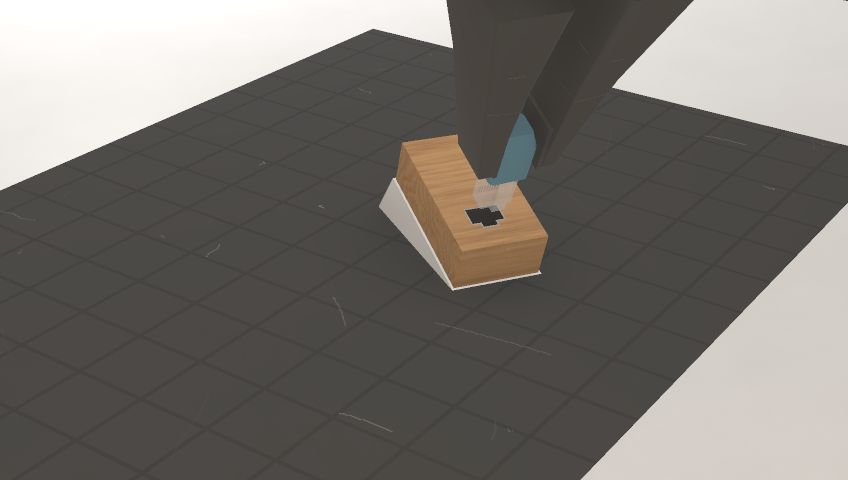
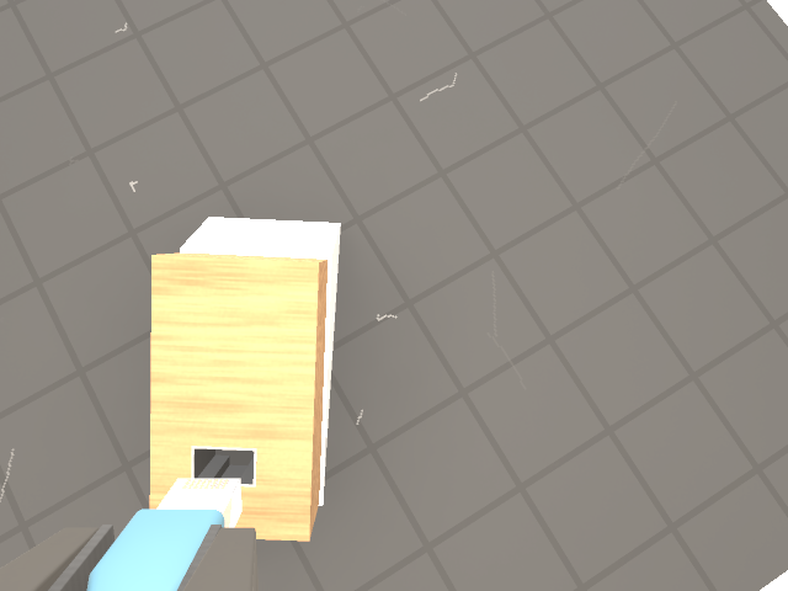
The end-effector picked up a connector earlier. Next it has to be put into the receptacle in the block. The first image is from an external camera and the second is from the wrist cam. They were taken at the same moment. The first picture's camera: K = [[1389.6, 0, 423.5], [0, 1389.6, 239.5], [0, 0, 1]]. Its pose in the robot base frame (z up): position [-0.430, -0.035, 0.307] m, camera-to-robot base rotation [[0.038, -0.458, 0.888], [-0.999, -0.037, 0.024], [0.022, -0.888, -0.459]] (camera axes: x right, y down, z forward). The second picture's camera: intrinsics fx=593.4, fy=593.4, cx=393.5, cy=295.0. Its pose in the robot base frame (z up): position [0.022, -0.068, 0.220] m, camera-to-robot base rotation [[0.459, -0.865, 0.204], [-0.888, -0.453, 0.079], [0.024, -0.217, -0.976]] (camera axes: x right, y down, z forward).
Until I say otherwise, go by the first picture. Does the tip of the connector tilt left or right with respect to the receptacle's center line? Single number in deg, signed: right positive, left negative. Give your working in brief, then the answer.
Tip at [491, 199]
30 mm back along its center line: [510, 138]
If it were straight, that would be at [507, 131]
The difference has a component of 4.8 px right
At about 3.09 px/mm, that's 4.8 / 3.09 = 1.6 mm
Its rear end leans asin(1.6 / 30) = 3° that way, so its tip points left
=> -3

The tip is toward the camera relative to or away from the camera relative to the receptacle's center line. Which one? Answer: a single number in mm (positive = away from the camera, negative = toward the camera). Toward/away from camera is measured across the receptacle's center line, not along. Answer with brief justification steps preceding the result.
The first picture: tip at [491, 199], receptacle at [484, 214]
The second picture: tip at [210, 494], receptacle at [223, 466]
Let g be the gap along the axis, d the offset away from the first picture's camera, and s the offset to the right in the first picture
s ≈ 1.0 mm
In the first picture it looks 5.6 mm out along the axis: 0.74 g + 0.67 d = 5.6
In the second picture it looks 5.2 mm out along the axis: 0.44 g - 0.9 d - 0.02 s = 5.2
Solving: g = 8.9 mm, d = -1.5 mm
=> -1.5

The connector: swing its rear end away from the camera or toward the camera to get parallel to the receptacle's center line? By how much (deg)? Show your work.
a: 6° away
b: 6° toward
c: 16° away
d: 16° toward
If it were straight, the connector would be seen about 49° from end-on
It's seen about 43° from end-on
Its rear end leans 49 - 43 = 6° toward the camera, so its tip points away from the camera
=> a

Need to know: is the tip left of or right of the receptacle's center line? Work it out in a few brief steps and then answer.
Tip at [491, 199], receptacle at [484, 214]
Gap along the axis ≈ 8.9 mm
Pushed straight in, it lands at [486, 218]
Its miss has a component of 2.8 px right
Scale that way ≈ 2.9 px/mm
Offset = 2.8 / 2.9 = 1.0 mm
=> Right
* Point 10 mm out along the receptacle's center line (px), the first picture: [489, 193]
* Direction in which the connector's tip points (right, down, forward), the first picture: [-0.17, 0.63, 0.75]
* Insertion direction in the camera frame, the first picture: [-0.14, 0.71, 0.69]
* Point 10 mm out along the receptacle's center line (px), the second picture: [209, 487]
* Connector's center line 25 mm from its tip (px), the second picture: [158, 584]
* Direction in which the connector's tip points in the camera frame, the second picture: [0.00, -0.20, 0.98]
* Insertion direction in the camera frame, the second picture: [-0.01, -0.10, 1.00]
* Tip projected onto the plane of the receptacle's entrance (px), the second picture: [223, 475]

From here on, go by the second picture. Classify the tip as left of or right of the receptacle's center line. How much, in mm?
Left, 0.1 mm
